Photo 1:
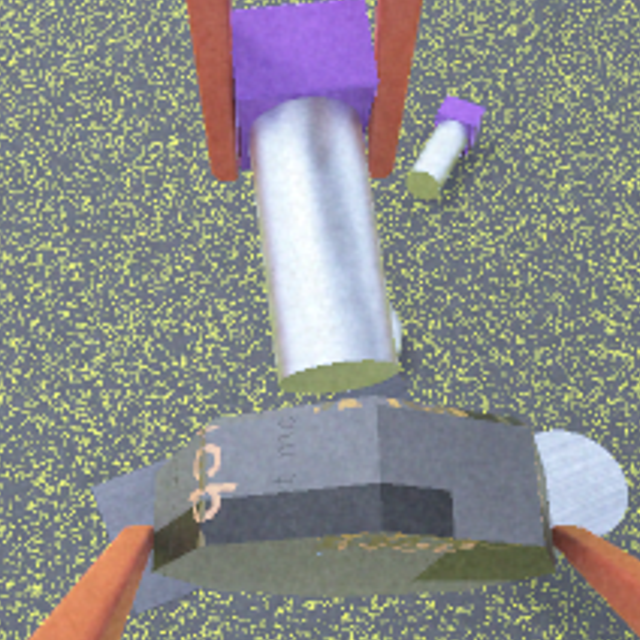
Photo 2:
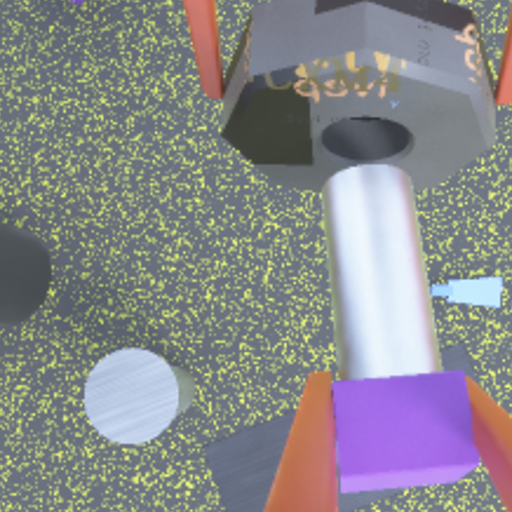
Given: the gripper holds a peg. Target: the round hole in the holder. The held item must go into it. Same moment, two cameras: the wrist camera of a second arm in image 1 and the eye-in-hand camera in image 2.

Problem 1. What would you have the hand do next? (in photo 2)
Tilt the peg's tail end 7° left and 7° away from the camera, pivoting on its tip. Move the peg 0.5 mm left and 3.2 mm away from the camera. Then slide it straight in.
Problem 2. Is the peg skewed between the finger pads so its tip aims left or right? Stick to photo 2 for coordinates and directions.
Left
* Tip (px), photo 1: [338, 378]
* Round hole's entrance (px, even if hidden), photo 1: [341, 458]
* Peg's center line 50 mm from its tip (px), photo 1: [305, 138]
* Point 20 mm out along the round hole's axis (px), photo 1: [338, 360]
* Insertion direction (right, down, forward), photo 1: [0.00, 0.95, -0.32]
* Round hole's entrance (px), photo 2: [365, 143]
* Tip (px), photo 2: [366, 191]
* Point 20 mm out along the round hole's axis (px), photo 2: [364, 215]
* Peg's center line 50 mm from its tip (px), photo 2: [391, 384]
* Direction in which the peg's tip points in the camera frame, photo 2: [-0.09, -0.92, 0.38]
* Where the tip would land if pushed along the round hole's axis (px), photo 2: [367, 137]
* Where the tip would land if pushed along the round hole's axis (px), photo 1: [340, 453]
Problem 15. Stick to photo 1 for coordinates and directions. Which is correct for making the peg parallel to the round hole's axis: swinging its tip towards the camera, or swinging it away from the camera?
Towards
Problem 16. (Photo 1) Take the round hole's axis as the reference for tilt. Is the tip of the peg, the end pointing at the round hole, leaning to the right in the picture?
Yes
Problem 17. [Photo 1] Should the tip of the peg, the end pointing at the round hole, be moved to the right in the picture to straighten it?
No
